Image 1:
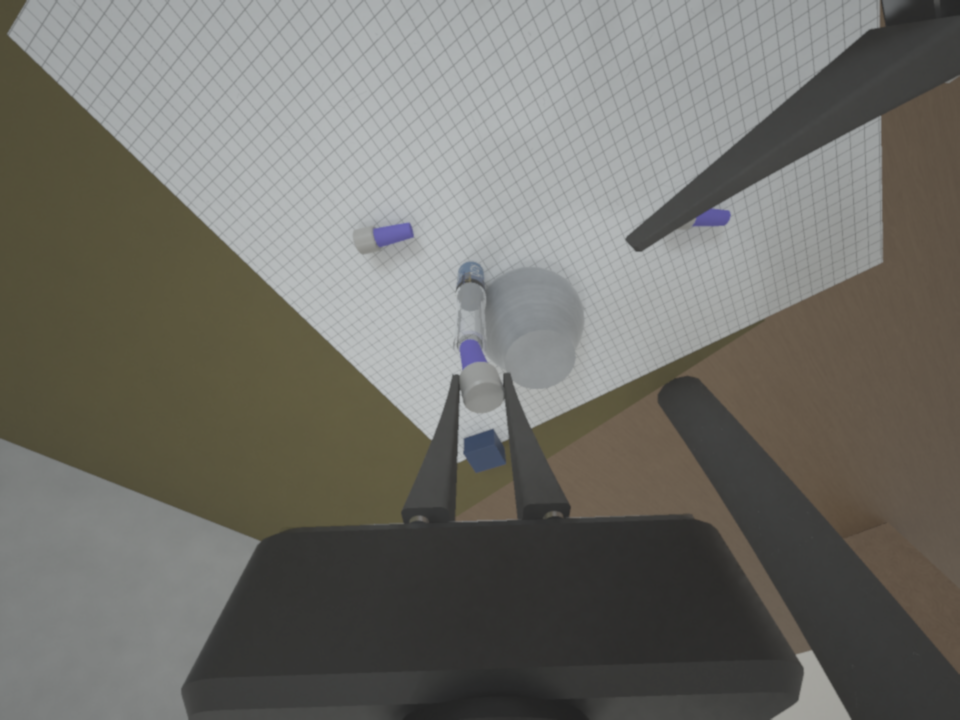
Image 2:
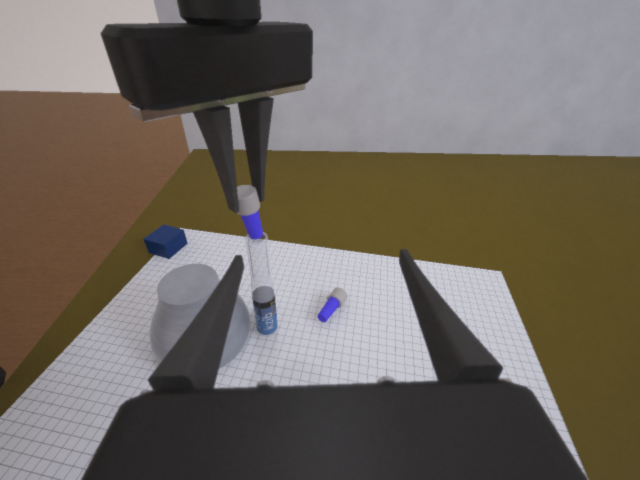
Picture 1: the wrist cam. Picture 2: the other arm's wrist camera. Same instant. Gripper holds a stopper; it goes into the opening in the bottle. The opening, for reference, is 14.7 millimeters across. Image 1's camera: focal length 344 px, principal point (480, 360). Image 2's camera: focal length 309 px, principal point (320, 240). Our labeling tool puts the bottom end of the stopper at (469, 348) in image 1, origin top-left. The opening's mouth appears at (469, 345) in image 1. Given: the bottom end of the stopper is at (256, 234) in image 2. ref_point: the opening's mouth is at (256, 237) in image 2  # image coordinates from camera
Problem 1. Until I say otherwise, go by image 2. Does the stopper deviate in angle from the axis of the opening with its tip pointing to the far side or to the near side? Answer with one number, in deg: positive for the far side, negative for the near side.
4.9
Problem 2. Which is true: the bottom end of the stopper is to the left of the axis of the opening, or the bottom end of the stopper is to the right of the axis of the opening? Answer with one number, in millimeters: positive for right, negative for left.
0.0
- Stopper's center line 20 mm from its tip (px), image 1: (475, 368)
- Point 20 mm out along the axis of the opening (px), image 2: (254, 217)
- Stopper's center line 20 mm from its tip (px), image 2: (250, 216)
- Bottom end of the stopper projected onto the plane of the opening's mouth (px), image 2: (256, 237)
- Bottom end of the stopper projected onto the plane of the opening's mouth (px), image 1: (469, 345)
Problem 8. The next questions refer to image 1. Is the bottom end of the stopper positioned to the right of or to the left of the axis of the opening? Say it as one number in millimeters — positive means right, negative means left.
0.0
